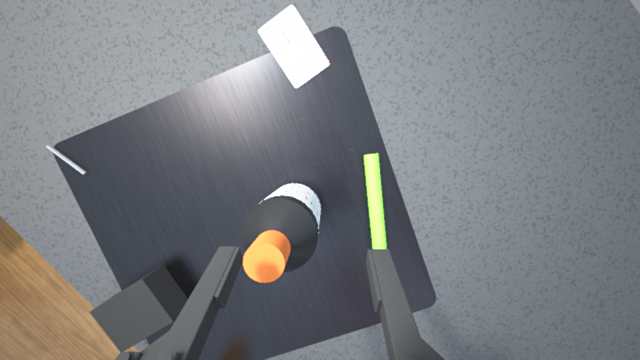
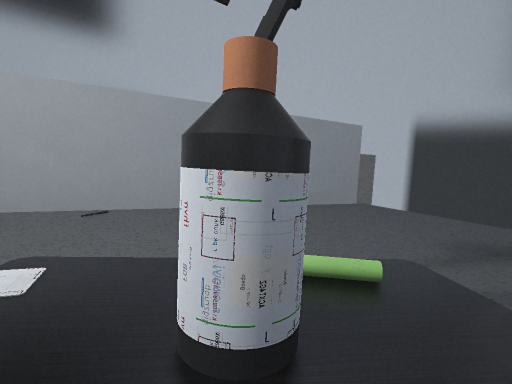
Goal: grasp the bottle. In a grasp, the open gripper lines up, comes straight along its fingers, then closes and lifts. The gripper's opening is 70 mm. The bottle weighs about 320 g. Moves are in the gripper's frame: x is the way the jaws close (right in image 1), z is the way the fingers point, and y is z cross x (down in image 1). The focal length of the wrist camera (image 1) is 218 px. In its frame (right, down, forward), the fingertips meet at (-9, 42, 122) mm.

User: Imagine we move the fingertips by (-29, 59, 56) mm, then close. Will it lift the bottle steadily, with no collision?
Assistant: Yes

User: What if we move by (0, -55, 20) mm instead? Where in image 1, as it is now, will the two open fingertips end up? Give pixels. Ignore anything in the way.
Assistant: (233, 148) and (371, 148)

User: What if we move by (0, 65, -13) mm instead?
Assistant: (254, 333) and (359, 336)

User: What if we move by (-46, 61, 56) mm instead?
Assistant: (226, 247) and (300, 248)
